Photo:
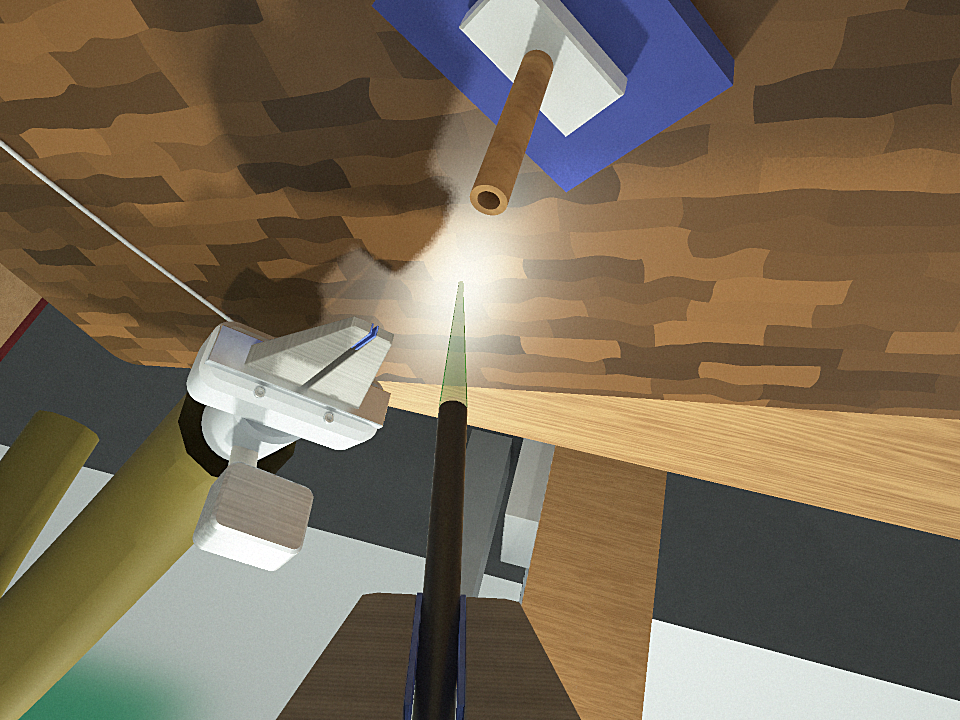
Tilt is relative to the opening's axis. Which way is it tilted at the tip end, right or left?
left
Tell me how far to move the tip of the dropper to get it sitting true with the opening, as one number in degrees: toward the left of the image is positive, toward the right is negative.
-9°
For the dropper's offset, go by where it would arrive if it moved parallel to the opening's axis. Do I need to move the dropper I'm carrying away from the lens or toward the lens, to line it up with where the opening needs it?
I need to move it toward the lens.
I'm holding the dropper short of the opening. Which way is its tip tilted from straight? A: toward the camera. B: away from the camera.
B
